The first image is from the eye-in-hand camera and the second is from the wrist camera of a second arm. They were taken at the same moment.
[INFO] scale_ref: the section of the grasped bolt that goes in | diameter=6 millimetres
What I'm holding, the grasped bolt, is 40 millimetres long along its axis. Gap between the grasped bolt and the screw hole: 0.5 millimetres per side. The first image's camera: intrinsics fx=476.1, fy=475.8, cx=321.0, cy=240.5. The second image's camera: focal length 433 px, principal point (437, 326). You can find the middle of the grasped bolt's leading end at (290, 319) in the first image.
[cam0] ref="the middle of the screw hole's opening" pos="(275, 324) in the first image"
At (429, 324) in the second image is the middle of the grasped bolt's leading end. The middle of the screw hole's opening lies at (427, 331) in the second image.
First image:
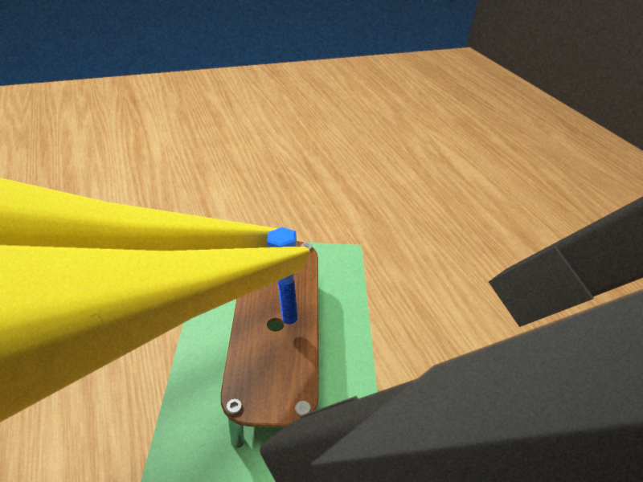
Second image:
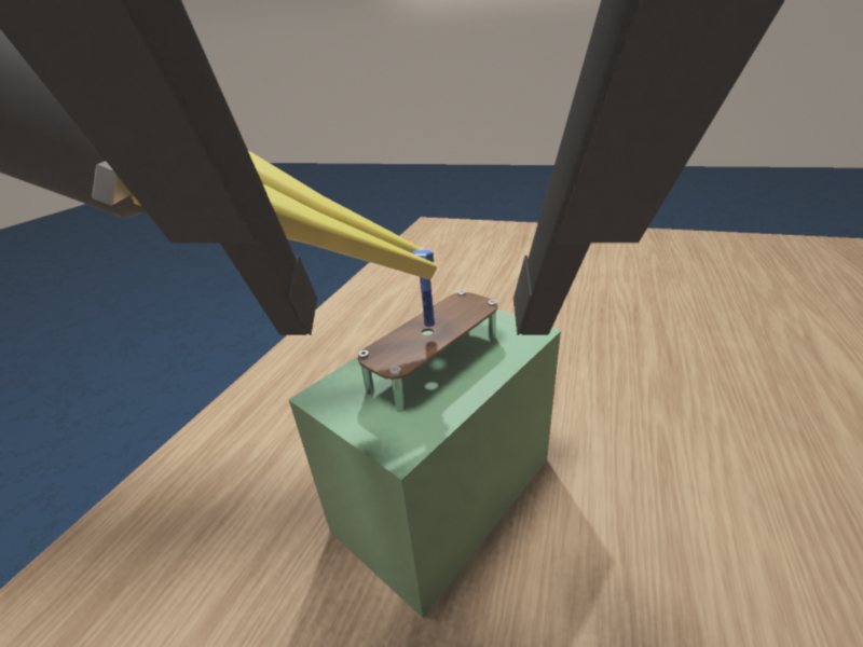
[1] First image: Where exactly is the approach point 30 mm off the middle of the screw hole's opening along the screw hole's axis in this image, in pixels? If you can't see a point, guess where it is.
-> (275, 271)
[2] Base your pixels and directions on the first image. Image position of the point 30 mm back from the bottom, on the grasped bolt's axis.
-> (283, 257)
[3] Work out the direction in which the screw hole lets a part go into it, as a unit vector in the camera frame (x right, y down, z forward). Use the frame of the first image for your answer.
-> [-0.07, 0.75, 0.66]
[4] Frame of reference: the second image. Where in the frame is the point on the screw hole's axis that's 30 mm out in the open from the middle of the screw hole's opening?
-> (423, 282)
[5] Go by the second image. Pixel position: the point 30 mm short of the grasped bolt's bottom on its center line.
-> (424, 270)
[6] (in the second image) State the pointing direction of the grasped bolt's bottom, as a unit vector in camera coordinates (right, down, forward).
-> [0.08, 0.91, 0.41]
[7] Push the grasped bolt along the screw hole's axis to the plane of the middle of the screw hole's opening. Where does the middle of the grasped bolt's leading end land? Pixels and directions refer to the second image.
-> (430, 337)
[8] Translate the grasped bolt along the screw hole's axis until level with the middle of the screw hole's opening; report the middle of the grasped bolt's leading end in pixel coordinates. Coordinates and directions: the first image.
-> (289, 332)
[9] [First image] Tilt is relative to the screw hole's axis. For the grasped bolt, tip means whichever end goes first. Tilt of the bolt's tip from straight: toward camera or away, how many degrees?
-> Toward, 5°
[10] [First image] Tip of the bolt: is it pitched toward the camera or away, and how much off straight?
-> Toward, 5°
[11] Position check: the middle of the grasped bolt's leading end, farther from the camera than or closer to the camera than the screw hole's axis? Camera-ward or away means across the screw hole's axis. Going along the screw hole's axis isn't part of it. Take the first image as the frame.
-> closer
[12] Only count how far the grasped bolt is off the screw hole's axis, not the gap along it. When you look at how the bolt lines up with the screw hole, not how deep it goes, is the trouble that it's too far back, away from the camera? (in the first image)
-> No
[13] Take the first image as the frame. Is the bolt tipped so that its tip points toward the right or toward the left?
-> Its tip points toward the right.
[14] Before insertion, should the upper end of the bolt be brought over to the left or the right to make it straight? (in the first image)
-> right
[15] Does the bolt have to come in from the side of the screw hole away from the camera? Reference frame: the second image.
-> No
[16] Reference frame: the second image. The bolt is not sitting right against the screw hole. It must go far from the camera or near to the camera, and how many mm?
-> Far from the camera, by 6.6 mm.
